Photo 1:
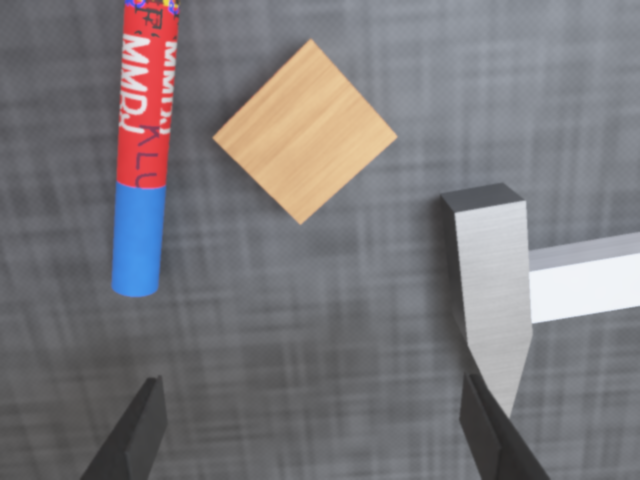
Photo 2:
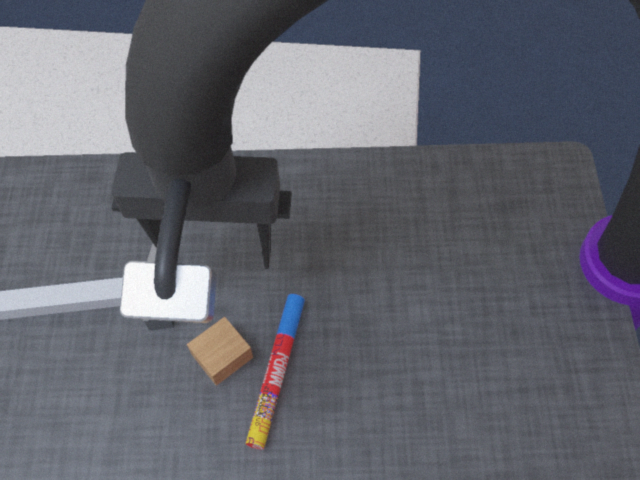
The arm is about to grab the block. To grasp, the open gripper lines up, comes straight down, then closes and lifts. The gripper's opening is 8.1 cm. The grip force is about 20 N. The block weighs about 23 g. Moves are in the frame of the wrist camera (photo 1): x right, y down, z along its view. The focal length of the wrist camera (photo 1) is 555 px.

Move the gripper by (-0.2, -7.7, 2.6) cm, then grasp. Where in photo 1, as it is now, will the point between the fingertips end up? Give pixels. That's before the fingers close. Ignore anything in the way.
(306, 134)

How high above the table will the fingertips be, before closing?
1.5 cm

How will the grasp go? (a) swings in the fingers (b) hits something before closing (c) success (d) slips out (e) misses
c

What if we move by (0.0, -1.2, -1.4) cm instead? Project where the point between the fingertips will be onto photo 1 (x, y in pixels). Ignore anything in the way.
(313, 363)
